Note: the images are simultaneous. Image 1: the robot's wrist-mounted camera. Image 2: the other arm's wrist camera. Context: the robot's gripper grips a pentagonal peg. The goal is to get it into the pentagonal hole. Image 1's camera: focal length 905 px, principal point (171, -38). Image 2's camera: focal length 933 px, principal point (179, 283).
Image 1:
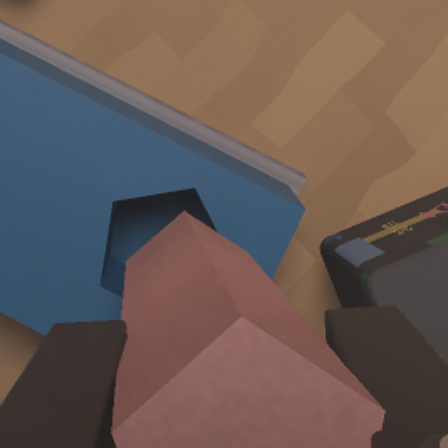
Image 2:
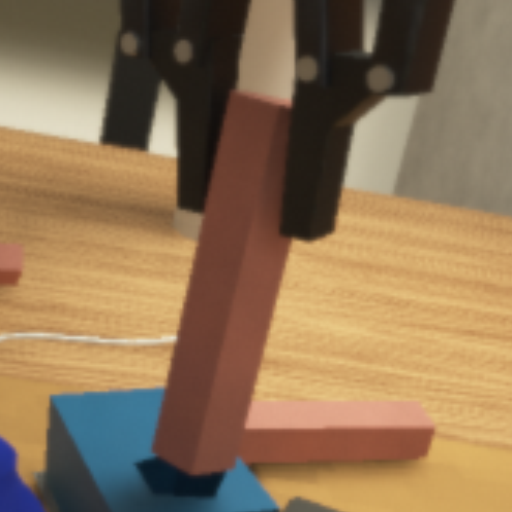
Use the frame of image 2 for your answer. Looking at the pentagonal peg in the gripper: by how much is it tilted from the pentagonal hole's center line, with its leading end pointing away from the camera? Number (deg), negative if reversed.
-3
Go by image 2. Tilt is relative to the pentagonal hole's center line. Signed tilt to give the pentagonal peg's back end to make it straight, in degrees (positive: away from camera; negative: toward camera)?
-3°
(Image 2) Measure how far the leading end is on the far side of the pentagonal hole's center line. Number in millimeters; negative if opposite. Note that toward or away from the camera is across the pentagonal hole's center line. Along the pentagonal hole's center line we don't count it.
-4.2
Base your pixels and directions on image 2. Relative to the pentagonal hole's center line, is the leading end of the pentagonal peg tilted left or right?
Left
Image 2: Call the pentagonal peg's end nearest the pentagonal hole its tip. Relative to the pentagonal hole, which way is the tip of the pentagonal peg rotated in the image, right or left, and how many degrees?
Left, 5 degrees
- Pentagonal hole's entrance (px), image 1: (163, 252)
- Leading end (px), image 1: (188, 277)
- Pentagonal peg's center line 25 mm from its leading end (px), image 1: (198, 307)
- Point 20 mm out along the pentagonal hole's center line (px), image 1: (160, 284)
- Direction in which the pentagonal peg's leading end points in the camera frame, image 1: [-0.04, 0.18, 0.98]
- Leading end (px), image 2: (193, 454)
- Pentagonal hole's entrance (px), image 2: (181, 474)
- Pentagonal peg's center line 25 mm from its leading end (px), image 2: (216, 356)
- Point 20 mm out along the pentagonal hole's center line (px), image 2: (191, 399)
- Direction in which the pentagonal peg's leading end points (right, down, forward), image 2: [-0.20, 0.94, 0.28]
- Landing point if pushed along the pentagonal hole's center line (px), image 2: (189, 484)
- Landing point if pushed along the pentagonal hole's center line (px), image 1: (187, 264)
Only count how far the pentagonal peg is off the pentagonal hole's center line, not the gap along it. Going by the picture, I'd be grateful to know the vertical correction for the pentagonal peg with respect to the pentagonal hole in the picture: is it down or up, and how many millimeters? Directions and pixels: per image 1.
Up, 2.0 mm
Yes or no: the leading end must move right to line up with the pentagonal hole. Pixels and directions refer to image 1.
No
